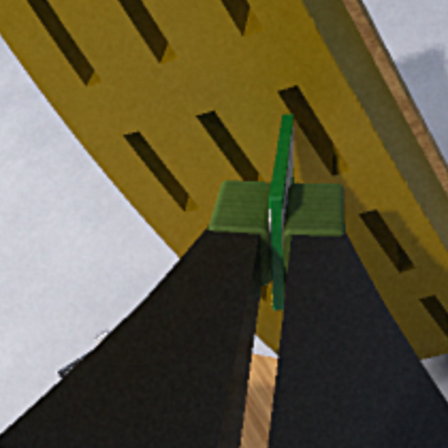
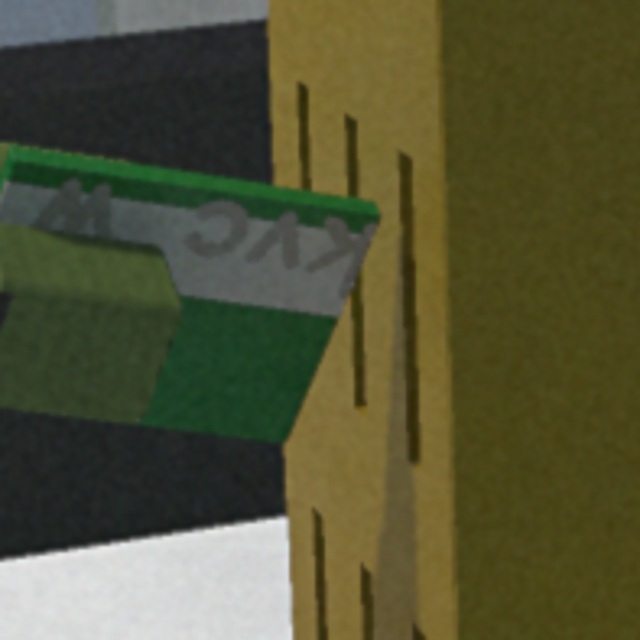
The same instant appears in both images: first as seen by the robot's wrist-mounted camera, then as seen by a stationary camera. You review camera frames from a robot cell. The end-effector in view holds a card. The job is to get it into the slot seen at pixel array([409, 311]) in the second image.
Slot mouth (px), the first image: (315, 133)
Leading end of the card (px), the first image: (288, 165)
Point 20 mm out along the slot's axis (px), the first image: (311, 205)
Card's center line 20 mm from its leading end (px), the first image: (281, 218)
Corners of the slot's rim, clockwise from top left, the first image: (276, 91), (297, 84), (351, 170), (332, 176)
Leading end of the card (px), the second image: (331, 324)
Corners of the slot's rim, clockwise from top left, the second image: (398, 148), (411, 158), (421, 474), (407, 460)
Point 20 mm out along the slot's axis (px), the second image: (169, 332)
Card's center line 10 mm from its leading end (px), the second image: (221, 309)
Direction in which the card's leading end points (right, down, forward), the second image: [0.94, 0.13, 0.32]
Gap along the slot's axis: 5.0 mm
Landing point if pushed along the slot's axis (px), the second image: (390, 319)
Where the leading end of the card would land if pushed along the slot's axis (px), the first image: (290, 149)

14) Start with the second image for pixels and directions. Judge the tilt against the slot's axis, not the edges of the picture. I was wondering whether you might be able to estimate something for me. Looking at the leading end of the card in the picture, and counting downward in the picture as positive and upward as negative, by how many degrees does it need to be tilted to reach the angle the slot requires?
-12.0°

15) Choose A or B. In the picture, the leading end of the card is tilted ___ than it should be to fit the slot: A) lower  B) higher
A

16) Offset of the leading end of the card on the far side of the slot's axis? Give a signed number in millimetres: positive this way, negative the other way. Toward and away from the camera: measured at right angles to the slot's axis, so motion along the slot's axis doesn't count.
7.1

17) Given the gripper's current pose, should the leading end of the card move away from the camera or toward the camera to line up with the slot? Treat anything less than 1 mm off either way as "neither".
Toward

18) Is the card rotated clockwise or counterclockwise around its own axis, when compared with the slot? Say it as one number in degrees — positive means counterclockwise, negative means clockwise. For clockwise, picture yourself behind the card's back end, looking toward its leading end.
-24.4

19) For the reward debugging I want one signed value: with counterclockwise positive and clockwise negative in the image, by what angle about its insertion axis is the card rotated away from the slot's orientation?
-24.4°

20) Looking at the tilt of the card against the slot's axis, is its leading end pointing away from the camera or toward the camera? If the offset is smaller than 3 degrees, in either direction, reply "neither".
Away

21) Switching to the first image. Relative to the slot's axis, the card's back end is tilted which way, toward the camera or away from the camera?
Toward

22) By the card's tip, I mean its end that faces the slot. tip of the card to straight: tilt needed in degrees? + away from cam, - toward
-16.0°

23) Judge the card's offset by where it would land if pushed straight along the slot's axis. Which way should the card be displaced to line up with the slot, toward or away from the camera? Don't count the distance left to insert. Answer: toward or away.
toward
